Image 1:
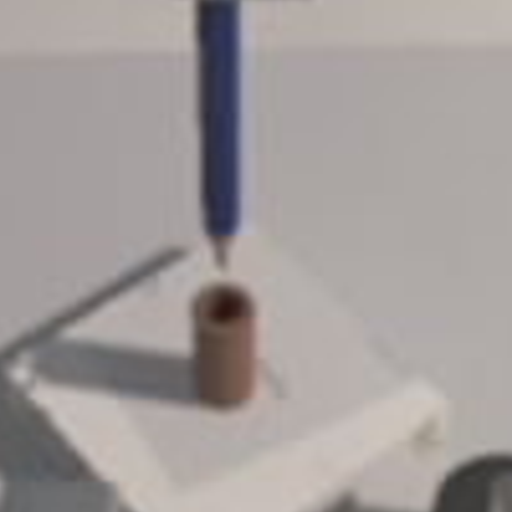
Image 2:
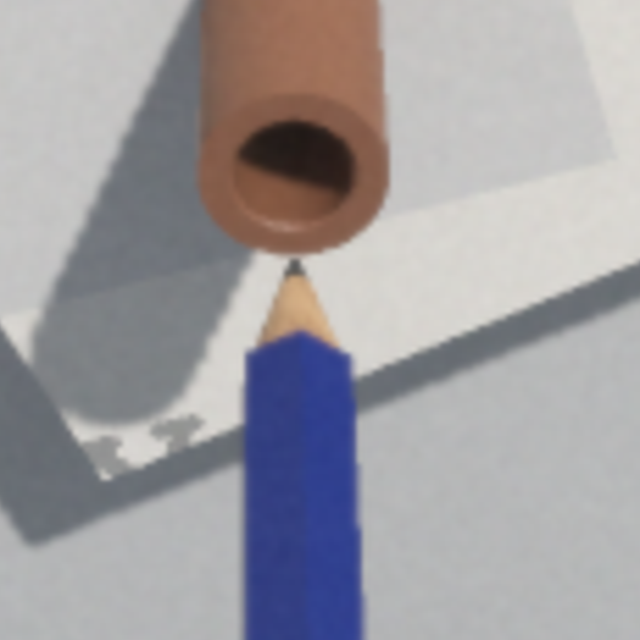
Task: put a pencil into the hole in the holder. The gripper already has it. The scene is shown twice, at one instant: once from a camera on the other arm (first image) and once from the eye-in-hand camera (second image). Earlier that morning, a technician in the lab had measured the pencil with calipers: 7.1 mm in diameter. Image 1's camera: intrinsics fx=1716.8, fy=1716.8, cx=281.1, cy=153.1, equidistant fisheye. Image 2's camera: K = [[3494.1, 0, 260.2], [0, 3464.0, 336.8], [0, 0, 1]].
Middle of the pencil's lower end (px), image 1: [222, 271]
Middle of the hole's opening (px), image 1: [222, 306]
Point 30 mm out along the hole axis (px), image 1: [220, 198]
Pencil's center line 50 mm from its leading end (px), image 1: [218, 70]
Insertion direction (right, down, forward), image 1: [-0.01, 0.69, 0.72]
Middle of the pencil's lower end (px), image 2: [295, 263]
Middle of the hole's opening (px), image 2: [293, 175]
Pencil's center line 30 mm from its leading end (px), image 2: [300, 565]
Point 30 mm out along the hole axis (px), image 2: [298, 452]
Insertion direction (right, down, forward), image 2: [0.00, -0.56, 0.83]
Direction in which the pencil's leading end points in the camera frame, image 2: [0.00, -0.56, 0.83]
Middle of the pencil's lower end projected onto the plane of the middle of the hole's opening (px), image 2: [293, 174]
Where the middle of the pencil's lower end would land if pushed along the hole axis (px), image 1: [223, 306]
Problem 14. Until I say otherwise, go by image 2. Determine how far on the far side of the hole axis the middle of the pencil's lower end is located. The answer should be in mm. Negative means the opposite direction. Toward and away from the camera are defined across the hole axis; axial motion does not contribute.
-0.1
